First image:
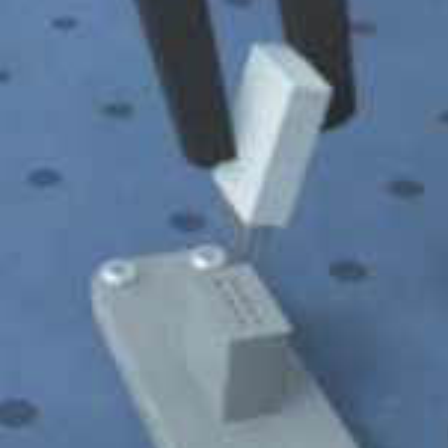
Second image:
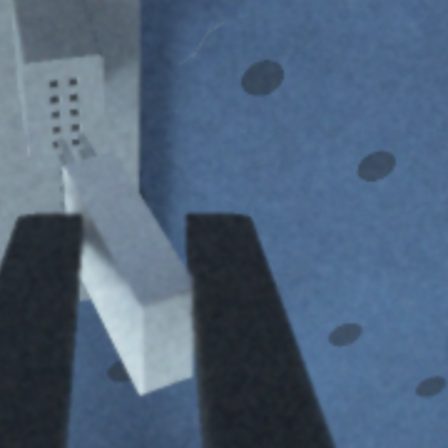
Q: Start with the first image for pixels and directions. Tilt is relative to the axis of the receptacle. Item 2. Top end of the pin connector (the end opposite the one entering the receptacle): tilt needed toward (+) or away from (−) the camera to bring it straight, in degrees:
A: 5°

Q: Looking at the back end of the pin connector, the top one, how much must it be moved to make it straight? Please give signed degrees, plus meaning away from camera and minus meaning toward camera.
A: -5°

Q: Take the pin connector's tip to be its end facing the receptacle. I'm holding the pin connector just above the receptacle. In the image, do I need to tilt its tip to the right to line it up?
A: Yes

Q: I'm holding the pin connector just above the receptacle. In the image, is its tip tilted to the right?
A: No

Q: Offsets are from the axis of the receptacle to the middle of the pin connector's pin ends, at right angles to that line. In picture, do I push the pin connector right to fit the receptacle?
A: Yes

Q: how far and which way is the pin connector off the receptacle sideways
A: 1.1 mm left
